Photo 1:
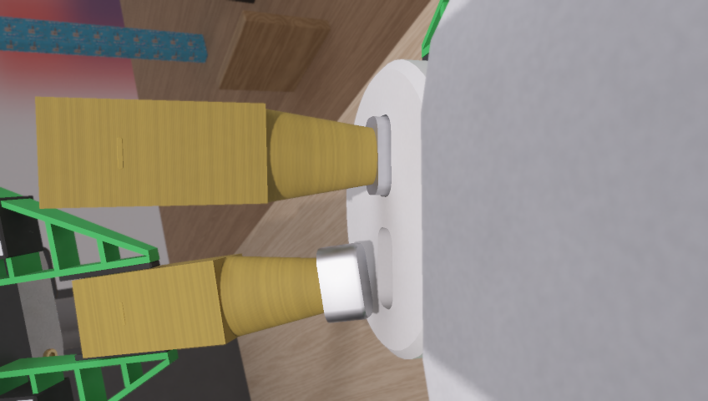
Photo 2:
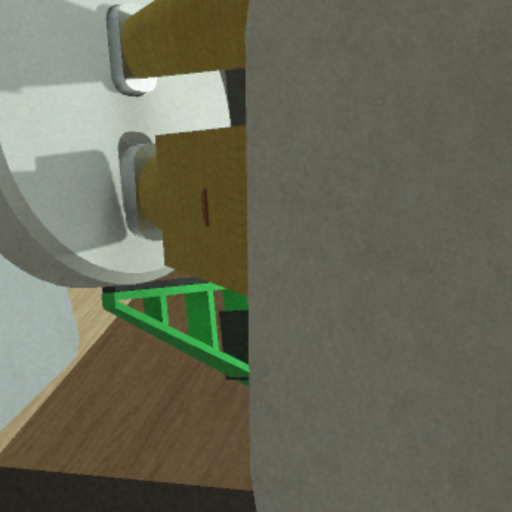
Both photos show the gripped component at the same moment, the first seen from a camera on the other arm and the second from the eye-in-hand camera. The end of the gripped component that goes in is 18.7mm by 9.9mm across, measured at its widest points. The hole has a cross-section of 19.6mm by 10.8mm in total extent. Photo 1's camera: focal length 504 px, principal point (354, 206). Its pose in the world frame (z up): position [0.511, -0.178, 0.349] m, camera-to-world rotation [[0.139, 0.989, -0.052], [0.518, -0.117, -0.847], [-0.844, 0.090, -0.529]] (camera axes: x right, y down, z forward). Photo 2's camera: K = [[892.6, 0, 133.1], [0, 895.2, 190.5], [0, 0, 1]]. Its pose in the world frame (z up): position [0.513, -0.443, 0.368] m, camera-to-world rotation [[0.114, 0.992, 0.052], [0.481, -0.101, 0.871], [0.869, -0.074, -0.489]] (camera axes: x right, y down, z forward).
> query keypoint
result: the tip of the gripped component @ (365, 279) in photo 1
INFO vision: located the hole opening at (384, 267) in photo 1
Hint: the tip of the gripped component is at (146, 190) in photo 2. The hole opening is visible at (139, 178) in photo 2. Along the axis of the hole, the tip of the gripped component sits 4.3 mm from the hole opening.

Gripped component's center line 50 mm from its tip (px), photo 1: (187, 301)
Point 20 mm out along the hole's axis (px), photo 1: (303, 272)
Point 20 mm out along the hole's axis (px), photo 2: (211, 163)
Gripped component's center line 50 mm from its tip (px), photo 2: (238, 199)
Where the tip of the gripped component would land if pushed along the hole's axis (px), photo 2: (131, 193)
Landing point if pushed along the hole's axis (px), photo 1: (381, 278)

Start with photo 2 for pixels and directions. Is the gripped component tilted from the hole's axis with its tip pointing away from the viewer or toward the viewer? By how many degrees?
Away, 30.3°

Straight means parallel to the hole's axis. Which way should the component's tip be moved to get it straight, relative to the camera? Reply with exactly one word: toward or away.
toward

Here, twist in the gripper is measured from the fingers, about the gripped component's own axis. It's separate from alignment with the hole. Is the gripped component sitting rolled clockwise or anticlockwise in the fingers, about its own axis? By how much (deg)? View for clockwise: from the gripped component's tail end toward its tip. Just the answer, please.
Anticlockwise, 3.5°

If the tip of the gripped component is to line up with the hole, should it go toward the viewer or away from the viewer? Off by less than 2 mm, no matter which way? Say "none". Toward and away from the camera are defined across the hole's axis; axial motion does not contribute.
Away

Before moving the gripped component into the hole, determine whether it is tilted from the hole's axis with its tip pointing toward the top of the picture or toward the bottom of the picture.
Up

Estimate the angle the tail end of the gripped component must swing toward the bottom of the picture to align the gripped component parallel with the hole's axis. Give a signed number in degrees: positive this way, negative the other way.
-4.3
